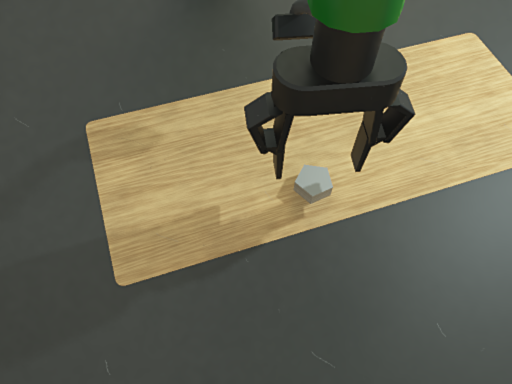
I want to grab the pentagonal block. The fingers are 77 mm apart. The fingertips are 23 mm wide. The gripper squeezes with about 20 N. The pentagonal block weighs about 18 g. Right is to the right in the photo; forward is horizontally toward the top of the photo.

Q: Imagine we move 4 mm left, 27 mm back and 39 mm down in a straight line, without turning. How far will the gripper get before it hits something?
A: All the way
